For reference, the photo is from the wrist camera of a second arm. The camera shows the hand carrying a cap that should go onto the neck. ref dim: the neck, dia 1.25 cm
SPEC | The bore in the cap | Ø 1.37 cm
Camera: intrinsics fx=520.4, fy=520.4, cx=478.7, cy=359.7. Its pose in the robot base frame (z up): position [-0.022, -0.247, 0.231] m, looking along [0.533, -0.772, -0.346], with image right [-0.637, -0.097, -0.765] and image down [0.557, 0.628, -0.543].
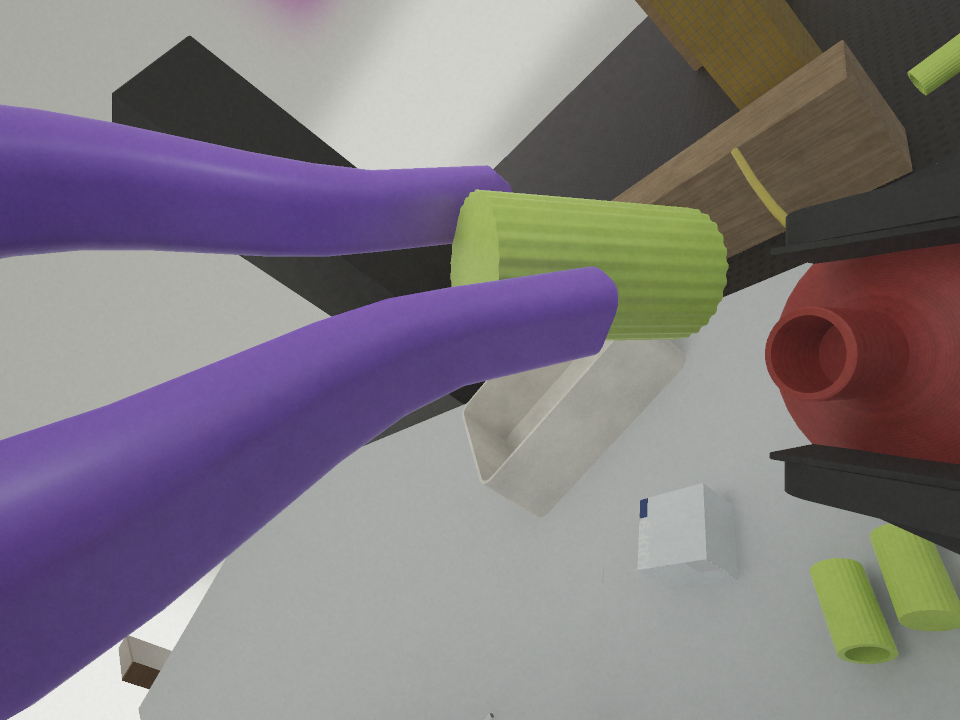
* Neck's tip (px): (806, 354)
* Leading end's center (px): (677, 274)
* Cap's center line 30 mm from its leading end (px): (477, 268)
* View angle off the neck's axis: 35.0 deg
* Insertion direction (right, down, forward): [0.92, -0.01, 0.39]
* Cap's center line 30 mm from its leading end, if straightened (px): (482, 260)
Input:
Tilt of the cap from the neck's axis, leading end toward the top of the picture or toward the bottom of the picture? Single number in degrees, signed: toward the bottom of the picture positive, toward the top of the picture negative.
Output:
-1.7
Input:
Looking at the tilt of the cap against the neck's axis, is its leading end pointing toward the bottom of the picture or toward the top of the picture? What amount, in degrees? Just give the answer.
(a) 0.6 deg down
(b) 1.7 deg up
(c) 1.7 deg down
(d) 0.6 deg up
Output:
b
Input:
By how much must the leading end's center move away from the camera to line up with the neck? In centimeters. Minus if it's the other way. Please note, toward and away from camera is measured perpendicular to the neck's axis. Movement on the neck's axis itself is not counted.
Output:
-1.2
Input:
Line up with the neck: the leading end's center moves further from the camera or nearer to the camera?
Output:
Nearer
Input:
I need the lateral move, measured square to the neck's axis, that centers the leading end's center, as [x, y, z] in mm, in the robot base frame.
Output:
[-1.4, 14.1, -6.0]
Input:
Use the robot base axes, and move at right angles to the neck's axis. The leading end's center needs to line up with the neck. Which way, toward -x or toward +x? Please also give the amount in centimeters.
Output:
-x, 0.1 cm
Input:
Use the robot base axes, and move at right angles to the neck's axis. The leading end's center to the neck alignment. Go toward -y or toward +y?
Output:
+y
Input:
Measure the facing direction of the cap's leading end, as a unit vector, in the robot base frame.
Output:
[-0.44, -0.37, -0.82]
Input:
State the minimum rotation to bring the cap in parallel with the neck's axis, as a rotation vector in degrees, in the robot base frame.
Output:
[-1, -3, 2]
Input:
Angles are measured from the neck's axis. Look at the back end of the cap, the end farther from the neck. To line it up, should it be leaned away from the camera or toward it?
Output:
Toward it
